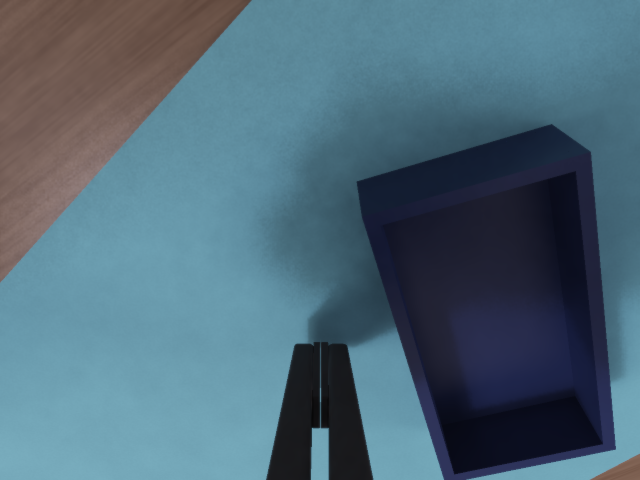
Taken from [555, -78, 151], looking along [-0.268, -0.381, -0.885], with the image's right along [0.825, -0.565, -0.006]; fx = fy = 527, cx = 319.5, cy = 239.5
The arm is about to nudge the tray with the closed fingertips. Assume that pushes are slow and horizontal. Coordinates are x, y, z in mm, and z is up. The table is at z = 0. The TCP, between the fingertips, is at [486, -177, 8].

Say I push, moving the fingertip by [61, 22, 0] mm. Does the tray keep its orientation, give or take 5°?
No.
